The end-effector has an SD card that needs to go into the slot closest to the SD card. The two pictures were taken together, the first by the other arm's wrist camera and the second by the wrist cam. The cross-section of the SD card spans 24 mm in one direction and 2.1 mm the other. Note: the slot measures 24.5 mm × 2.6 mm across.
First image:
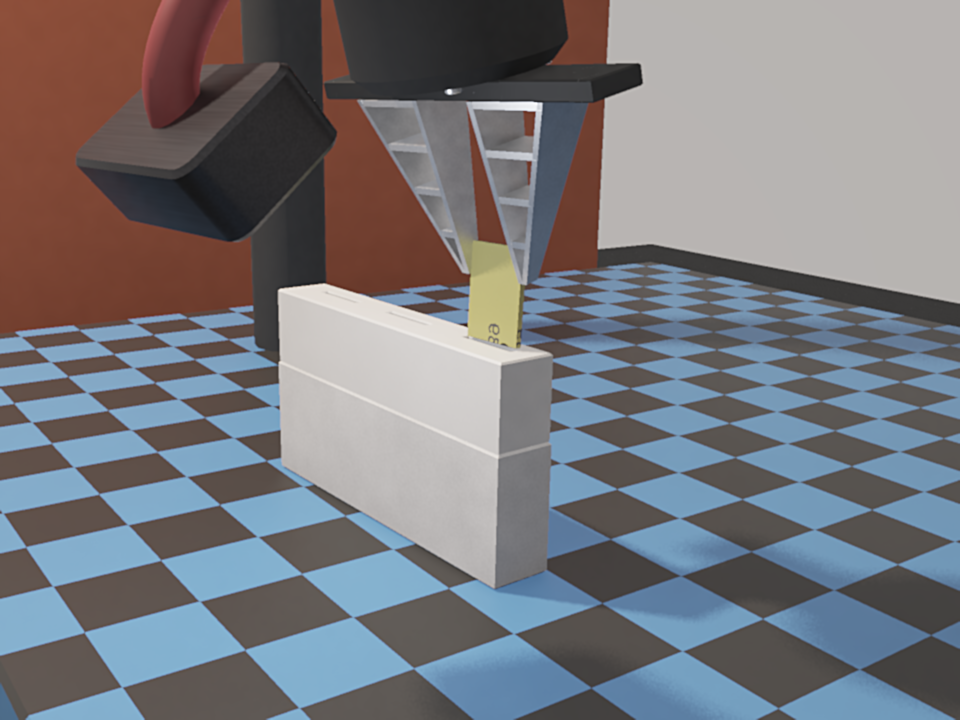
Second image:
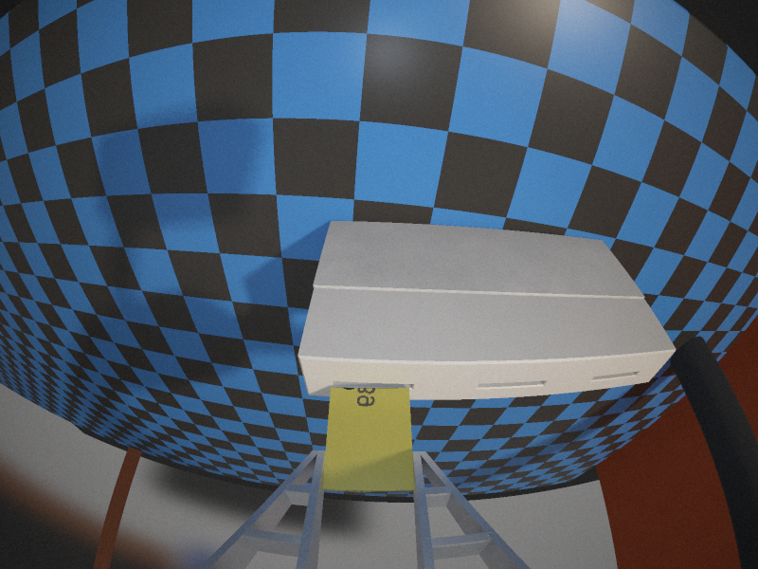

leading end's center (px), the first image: [493, 342]
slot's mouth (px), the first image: [489, 343]
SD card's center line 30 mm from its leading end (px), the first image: [499, 250]
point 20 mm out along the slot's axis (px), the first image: [490, 283]
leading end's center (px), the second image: [369, 389]
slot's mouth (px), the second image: [372, 386]
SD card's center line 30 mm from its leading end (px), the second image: [368, 484]
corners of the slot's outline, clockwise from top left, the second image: [332, 381], [412, 384], [411, 389], [333, 386]
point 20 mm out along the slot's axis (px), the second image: [370, 446]
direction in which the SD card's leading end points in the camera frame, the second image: [0.00, -0.70, 0.71]
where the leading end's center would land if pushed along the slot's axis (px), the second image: [370, 387]
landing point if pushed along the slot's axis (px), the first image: [493, 343]

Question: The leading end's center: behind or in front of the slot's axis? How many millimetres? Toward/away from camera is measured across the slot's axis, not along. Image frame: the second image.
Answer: behind, 1.2 mm

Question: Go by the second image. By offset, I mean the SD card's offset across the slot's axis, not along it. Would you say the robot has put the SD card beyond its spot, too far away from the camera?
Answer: Yes

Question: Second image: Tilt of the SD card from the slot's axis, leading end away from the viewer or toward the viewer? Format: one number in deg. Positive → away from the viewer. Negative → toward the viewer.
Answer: -4.0

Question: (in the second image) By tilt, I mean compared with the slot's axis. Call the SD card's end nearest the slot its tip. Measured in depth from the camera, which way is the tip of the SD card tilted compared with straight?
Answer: Toward the camera

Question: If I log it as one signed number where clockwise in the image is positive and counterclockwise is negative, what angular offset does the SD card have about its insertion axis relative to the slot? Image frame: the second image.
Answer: -1.7°

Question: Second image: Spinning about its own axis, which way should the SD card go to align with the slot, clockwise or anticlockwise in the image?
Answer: It should go clockwise.
